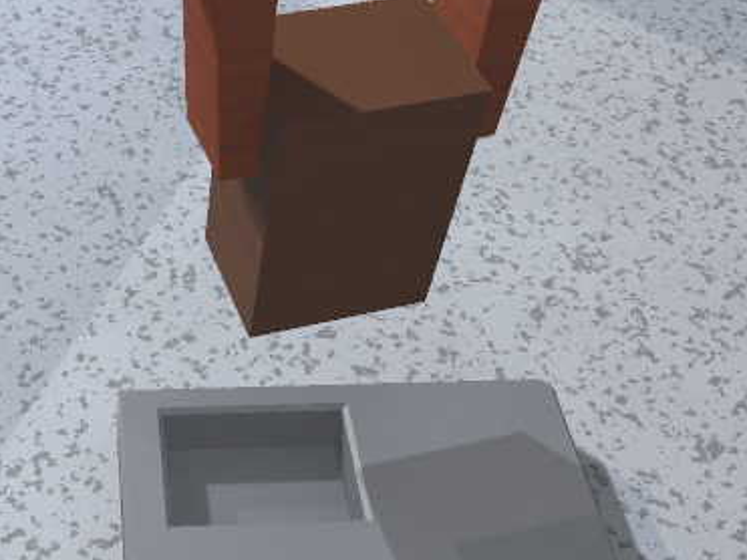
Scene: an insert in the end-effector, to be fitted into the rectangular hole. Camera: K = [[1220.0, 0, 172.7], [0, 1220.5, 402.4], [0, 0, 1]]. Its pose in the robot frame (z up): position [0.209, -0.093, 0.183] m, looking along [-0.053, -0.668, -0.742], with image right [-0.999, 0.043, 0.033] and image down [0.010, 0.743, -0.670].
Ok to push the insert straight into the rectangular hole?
No. Swing the insert's back end 4.8° away from the camera, pivoting on its bottom. Roll it 13.5° clockwise, as seen from its back end. Shift the insert 4 mm left and 19 mm toward the camera. Then guide it straight in.
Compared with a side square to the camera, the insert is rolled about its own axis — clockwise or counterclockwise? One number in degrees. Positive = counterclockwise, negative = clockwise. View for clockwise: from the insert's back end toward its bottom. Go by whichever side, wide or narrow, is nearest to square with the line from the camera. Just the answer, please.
+29.4
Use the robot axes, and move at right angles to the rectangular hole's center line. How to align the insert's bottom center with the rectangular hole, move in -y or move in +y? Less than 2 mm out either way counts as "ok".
+y
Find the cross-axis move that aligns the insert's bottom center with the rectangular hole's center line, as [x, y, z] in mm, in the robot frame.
[8.1, 18.0, 0.0]
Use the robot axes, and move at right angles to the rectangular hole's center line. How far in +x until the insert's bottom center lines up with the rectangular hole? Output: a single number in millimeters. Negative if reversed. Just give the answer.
+8
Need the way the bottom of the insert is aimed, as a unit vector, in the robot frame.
[0.01, -0.09, -1.00]
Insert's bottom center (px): (313, 269)
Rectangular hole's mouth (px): (261, 462)
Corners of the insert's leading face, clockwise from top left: (204, 238), (371, 207), (425, 301), (249, 338)
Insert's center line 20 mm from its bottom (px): (330, 183)
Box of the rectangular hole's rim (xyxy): [162, 406, 366, 523]
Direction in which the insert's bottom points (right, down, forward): [-0.05, 0.60, 0.80]
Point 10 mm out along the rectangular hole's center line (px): (266, 426)
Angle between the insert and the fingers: 5.0°
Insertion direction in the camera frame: [-0.03, 0.67, 0.74]
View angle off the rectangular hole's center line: 39.7°
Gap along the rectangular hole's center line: 30 mm
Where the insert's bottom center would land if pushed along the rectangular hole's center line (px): (294, 388)
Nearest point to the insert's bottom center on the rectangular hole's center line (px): (277, 343)
